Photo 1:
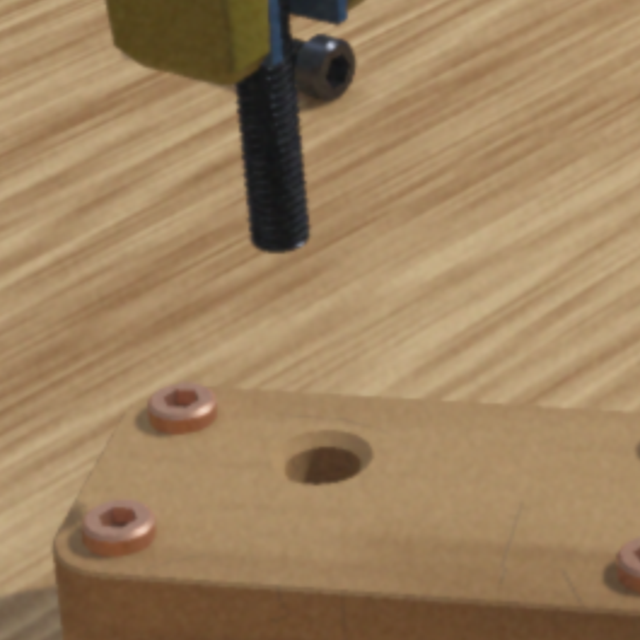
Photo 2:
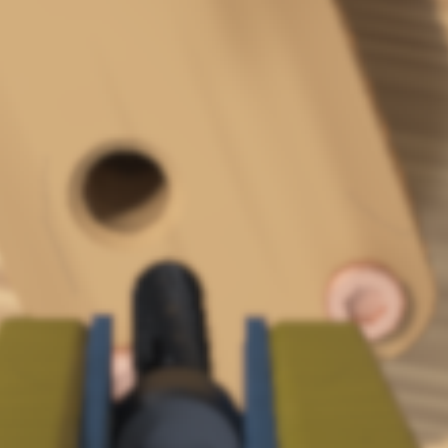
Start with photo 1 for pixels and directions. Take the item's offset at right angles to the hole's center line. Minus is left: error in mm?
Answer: -2.1 mm
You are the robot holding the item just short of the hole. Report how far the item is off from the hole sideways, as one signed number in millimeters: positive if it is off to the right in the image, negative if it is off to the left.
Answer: -2.1 mm
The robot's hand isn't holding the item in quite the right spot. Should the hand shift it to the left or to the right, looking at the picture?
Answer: It should shift it to the right.
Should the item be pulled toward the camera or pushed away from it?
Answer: pushed
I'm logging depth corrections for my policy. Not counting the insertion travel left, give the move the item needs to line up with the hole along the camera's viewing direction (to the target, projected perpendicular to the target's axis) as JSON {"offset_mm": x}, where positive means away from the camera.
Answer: {"offset_mm": 2.5}
